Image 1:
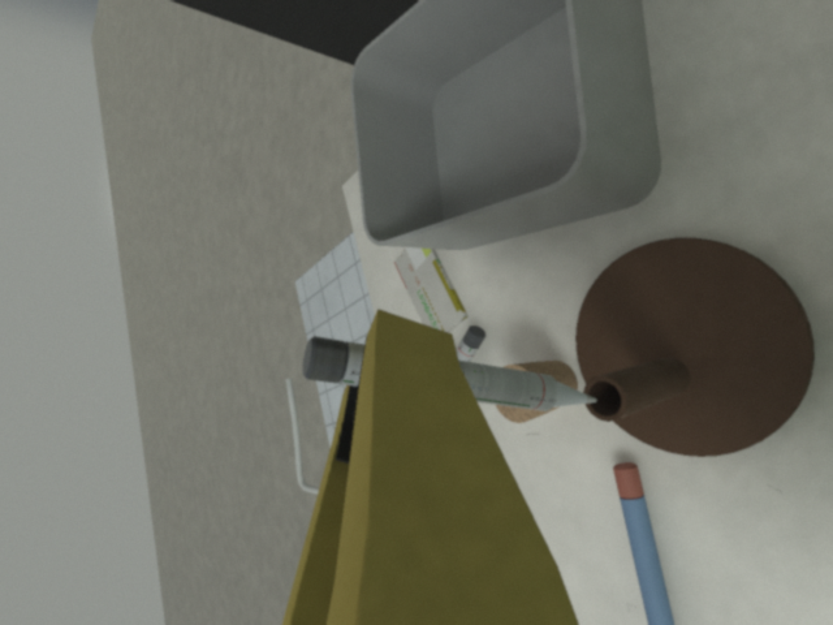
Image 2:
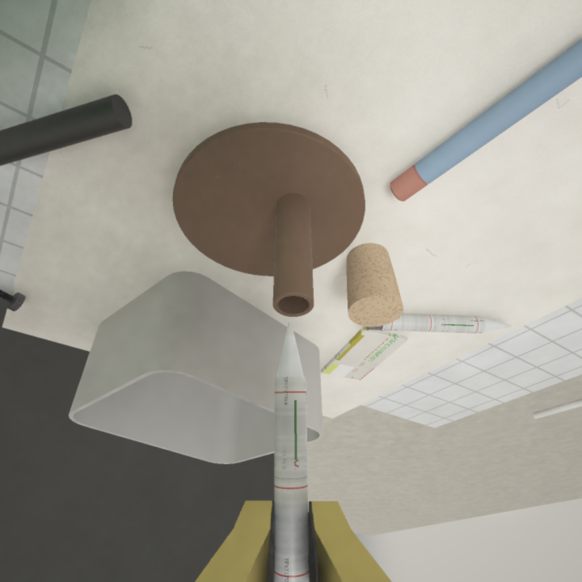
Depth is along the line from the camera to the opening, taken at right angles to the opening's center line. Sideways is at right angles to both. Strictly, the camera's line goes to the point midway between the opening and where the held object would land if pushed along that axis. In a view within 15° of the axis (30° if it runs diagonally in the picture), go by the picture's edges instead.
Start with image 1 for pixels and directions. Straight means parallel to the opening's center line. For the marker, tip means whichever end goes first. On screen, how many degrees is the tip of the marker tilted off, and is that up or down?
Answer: 20°, down

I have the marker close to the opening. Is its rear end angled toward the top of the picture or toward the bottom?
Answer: Top

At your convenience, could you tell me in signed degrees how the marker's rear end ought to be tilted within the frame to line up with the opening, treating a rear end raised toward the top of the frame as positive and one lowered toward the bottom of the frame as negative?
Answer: -20°

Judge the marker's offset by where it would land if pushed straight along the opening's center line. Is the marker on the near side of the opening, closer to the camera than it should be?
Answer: Yes

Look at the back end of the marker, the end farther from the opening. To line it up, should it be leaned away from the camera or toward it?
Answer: Toward it
